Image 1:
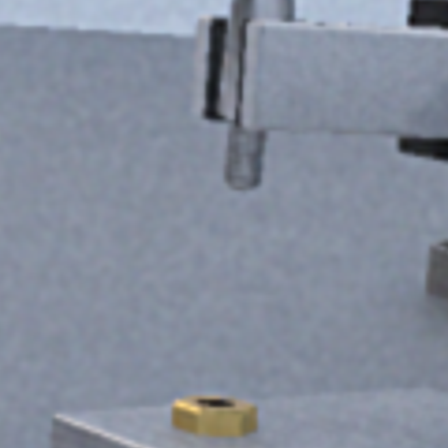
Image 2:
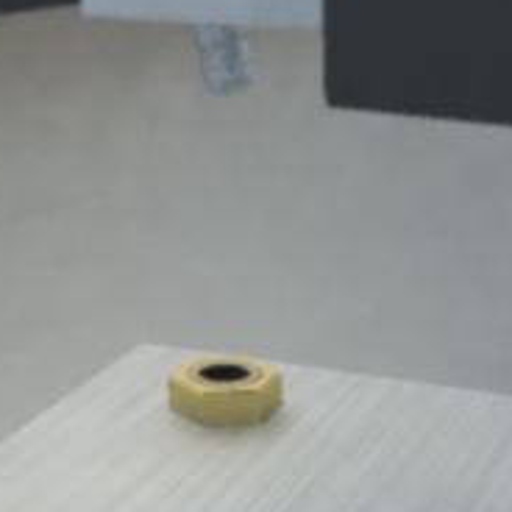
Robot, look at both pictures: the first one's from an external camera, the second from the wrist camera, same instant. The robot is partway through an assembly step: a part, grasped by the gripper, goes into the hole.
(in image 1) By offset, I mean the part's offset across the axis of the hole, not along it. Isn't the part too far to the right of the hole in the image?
Yes
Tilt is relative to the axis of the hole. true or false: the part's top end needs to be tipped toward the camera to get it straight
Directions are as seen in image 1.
false
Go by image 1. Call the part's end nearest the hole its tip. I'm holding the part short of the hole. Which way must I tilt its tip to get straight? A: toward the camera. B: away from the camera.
A
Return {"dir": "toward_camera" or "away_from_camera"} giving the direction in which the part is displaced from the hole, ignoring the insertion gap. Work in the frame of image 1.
{"dir": "away_from_camera"}
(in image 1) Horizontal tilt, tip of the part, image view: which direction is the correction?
Right
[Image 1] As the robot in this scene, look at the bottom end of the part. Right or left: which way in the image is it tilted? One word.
left
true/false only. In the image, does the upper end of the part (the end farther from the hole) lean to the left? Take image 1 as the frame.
false
